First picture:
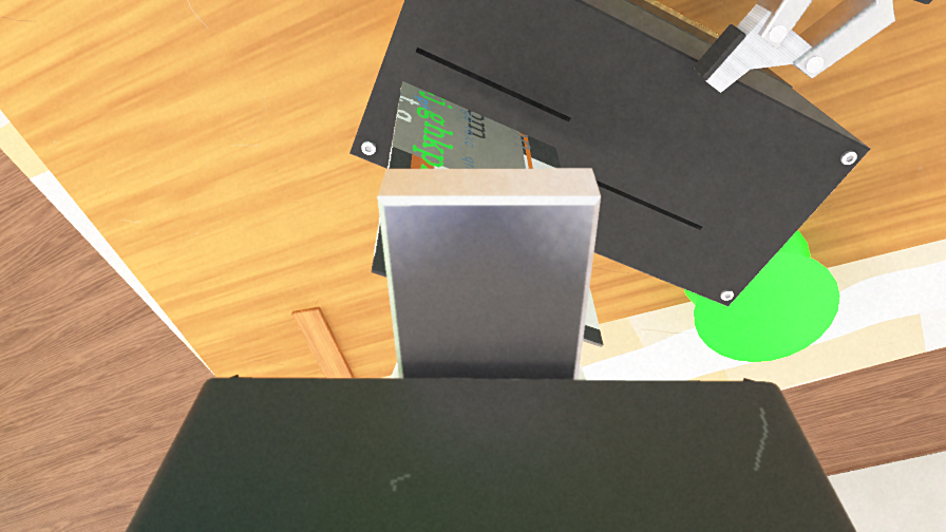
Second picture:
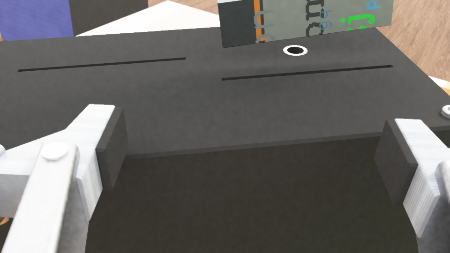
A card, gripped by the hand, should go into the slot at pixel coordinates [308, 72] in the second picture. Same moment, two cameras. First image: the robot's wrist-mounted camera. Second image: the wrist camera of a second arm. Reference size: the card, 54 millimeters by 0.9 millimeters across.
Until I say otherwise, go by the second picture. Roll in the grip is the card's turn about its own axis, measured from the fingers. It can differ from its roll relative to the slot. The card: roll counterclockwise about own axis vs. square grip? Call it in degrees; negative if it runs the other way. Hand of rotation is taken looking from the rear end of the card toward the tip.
-26
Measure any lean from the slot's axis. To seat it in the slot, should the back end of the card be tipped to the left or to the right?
right
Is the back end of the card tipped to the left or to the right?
left
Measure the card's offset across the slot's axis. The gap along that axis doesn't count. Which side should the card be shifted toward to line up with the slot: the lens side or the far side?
the lens side
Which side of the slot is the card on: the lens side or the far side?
the far side
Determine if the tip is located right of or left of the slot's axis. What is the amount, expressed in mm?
Left, 1.7 mm
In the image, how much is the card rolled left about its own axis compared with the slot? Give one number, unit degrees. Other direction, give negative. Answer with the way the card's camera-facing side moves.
1
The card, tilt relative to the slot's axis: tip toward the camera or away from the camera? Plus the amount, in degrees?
Toward, 3°
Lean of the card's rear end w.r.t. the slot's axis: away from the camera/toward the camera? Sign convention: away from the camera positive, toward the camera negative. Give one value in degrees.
3
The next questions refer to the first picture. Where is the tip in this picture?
(481, 116)
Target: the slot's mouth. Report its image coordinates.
(495, 85)
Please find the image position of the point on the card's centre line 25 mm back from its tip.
(484, 158)
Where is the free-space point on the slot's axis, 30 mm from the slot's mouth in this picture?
(497, 120)
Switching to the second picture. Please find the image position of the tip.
(307, 36)
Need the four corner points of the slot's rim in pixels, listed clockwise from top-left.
(223, 77), (389, 64), (391, 67), (224, 80)
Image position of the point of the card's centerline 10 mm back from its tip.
(306, 4)
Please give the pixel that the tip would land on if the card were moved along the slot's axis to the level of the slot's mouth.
(304, 60)
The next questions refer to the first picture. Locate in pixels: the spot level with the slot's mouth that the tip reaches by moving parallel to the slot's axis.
(481, 107)
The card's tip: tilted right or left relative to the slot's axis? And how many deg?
Left, 2°
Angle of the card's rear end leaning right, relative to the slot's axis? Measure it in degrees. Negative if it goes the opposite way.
2
